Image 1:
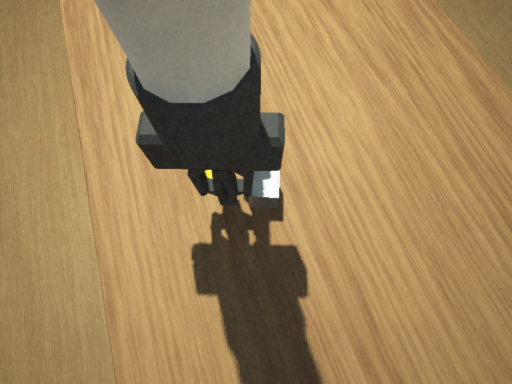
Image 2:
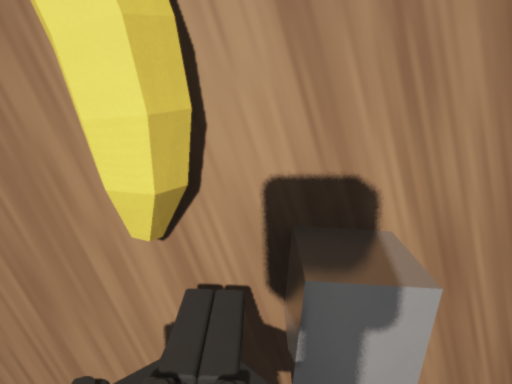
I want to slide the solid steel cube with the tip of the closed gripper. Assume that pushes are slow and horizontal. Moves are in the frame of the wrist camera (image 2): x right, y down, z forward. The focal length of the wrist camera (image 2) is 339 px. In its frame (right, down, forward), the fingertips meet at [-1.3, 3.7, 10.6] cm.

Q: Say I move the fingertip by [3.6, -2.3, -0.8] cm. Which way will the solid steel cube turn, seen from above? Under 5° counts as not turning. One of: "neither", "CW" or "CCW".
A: CW
